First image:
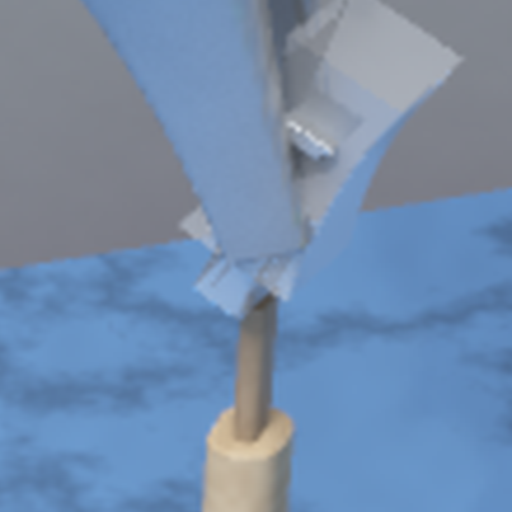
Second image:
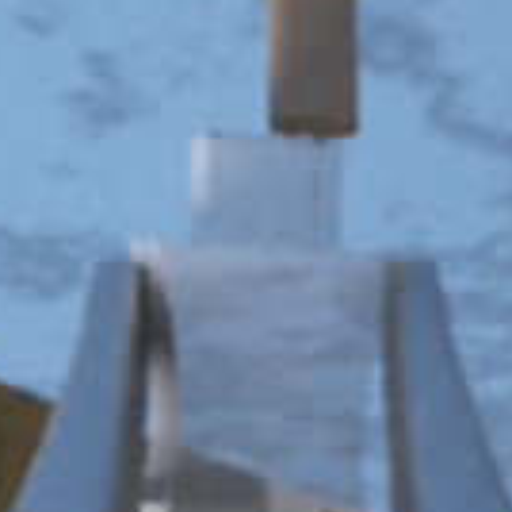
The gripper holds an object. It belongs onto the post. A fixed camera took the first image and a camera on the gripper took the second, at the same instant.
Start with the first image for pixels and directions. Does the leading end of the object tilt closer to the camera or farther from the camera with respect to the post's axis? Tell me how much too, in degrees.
Farther, 7 deg

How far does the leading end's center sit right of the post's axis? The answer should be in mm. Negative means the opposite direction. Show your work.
Leading end at (233, 288), post at (260, 295)
Gap along the axis ≈ 3.3 mm
Pushed straight on, it lands at (232, 306)
Its miss has a component of 27.2 px left
Scale that way ≈ 6.38 px/mm
Offset = 27.2 / 6.38 = 4.3 mm
So: -4.3

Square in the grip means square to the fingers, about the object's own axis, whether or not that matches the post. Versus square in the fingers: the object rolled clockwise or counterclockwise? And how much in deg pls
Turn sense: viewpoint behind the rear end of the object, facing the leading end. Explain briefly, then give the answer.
Across its leading end, its midline runs from (210, 272) to (256, 304)
Square in the fingers, that would run from (208, 275) to (258, 301)
So it's rolled about 14° clockwise
So: Clockwise, 14 deg

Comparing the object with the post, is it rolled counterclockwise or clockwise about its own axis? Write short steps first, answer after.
Across its leading end, its midline runs from (210, 272) to (256, 304)
Matched to the post, that would run from (209, 273) to (257, 302)
So it's rolled about 8° clockwise
So: Clockwise

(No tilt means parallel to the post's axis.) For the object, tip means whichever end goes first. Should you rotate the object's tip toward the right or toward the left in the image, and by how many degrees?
Toward the right, 23°

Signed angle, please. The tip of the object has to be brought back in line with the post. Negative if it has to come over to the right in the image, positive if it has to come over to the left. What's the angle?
-23°

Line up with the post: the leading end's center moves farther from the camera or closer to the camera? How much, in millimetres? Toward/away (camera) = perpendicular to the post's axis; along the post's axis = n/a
Farther, 4.3 mm

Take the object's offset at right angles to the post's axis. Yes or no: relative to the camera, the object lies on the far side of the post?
No
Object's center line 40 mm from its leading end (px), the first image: (351, 91)
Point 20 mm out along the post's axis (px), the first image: (268, 181)
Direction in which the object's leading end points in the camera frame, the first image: [-0.35, 0.69, 0.63]
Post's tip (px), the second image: (313, 127)
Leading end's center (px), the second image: (267, 138)
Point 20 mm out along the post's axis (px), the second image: (316, 302)
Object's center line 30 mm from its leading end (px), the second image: (254, 427)
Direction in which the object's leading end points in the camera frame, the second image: [0.05, -1.00, -0.08]
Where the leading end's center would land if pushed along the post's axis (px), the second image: (267, 110)

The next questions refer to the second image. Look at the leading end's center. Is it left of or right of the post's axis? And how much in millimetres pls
Left, 4.8 mm

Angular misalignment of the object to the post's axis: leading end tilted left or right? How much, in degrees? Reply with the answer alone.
Right, 3 deg

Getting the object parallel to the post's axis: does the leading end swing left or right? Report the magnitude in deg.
Left, 3 deg
